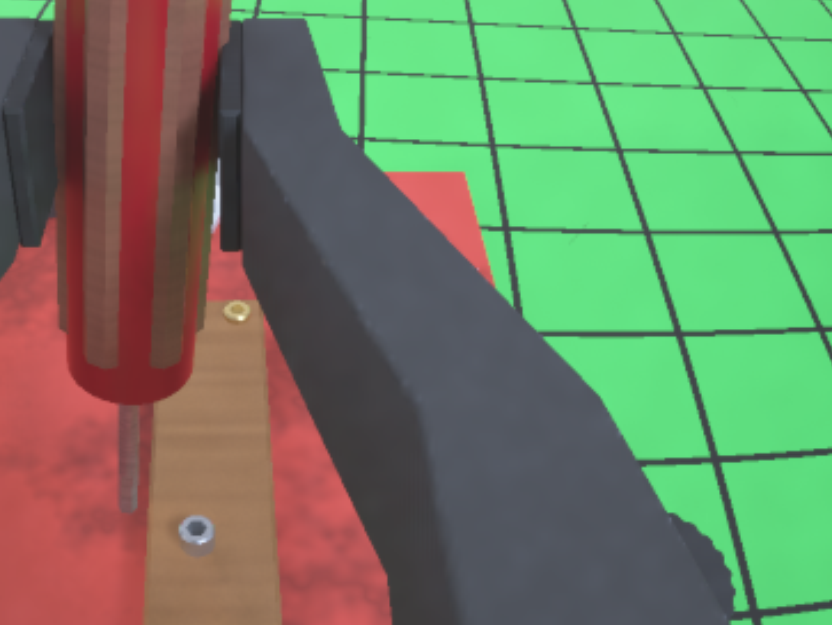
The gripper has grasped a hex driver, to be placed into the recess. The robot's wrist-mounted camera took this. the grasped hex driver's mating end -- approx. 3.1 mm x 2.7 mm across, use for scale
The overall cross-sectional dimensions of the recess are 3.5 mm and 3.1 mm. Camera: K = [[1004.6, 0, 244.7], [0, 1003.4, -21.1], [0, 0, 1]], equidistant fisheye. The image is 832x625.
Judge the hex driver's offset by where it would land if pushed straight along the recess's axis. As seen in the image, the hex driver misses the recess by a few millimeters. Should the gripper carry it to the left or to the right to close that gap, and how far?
To the right, 11 mm
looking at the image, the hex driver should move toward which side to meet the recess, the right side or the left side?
the right side
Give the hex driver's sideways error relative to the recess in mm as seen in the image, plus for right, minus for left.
-11 mm
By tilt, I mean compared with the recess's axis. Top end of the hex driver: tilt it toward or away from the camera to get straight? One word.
toward
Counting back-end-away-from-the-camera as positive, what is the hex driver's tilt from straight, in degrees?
2 degrees
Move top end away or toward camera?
toward
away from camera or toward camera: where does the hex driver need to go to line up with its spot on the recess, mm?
away from camera, 2 mm
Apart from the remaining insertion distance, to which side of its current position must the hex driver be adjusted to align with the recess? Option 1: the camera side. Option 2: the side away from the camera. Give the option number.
2
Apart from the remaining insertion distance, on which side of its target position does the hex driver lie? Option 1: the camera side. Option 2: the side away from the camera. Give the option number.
1
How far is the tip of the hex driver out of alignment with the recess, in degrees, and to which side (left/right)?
5 degrees, left
